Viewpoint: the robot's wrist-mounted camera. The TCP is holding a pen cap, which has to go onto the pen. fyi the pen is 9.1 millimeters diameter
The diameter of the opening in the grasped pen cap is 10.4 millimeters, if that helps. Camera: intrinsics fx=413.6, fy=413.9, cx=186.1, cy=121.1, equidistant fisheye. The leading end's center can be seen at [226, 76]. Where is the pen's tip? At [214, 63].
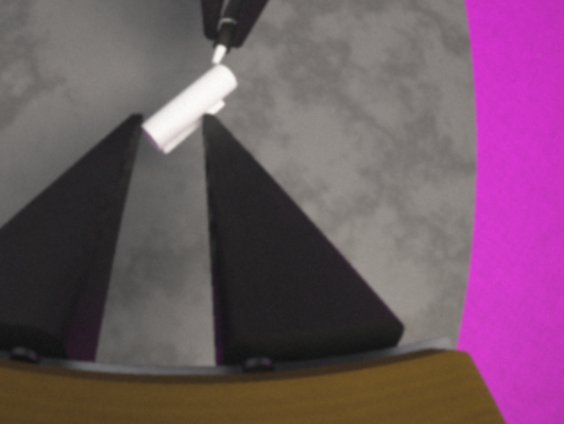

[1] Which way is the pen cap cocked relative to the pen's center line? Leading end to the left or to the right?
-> Right
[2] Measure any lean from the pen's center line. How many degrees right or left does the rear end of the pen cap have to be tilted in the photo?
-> 26° right.
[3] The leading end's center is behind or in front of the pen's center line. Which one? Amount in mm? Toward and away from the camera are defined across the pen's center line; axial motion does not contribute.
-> Behind, 1.9 mm
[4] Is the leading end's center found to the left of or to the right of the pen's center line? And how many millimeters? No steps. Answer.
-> Right, 6.7 mm
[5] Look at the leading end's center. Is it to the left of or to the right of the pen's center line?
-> Right
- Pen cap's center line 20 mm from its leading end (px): [192, 103]
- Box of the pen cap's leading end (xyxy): [215, 63, 236, 88]
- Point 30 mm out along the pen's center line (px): [189, 121]
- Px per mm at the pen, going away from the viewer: 1.1
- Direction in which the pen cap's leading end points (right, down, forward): [0.74, -0.62, 0.28]
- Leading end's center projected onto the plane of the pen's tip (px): [228, 70]
